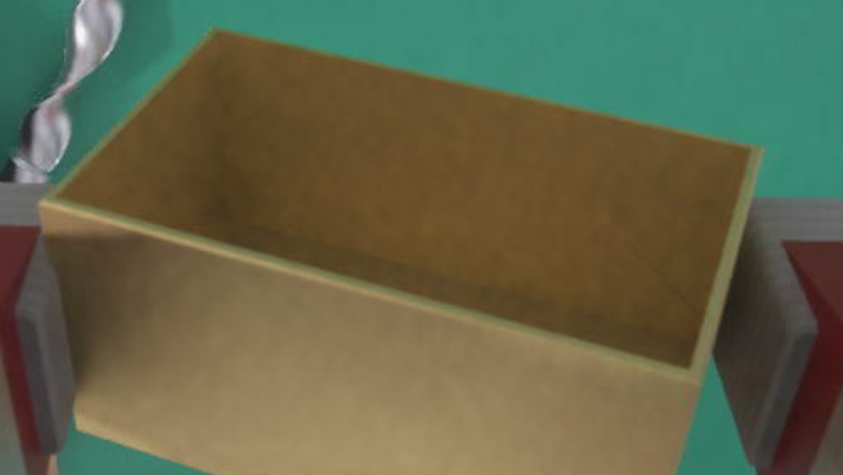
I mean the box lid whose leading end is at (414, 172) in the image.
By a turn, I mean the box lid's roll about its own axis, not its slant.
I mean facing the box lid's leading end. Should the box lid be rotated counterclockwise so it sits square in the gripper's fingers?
yes
